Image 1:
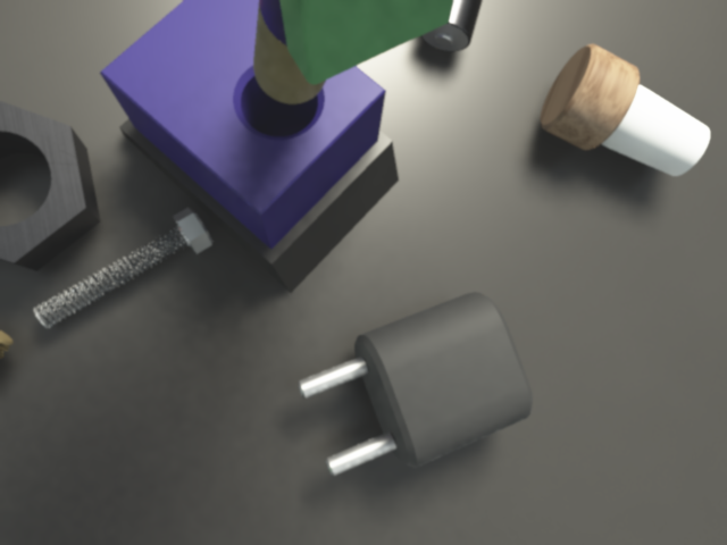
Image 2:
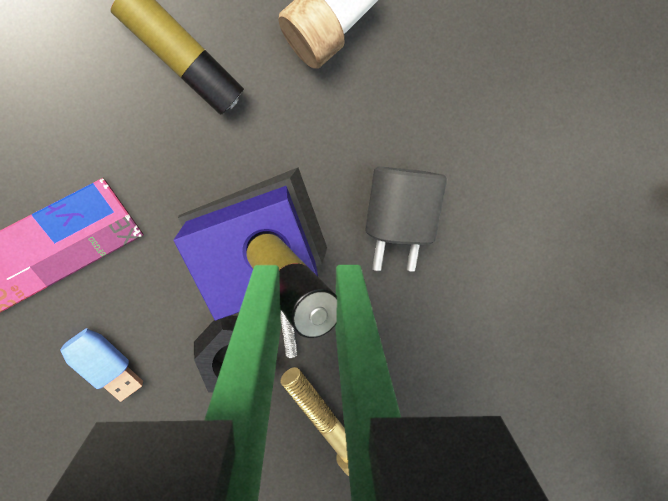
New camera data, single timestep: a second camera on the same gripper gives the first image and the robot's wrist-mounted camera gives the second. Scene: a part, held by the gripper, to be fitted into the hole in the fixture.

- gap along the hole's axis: 9 mm
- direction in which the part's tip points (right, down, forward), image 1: [-0.20, -0.01, 0.98]
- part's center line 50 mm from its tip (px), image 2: (317, 314)
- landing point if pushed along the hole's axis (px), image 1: (293, 91)
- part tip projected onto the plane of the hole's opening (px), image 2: (266, 243)

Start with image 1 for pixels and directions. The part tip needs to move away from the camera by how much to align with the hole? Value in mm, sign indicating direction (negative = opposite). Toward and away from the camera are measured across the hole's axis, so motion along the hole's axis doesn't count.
-1

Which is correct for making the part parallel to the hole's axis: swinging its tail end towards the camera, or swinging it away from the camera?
away
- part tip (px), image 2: (265, 252)
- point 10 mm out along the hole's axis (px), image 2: (266, 261)
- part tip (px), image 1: (290, 67)
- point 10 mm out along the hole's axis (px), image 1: (274, 71)
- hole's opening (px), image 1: (279, 98)
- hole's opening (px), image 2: (266, 251)

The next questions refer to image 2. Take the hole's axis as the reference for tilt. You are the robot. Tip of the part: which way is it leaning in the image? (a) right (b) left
b

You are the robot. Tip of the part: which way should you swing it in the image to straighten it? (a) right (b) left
a
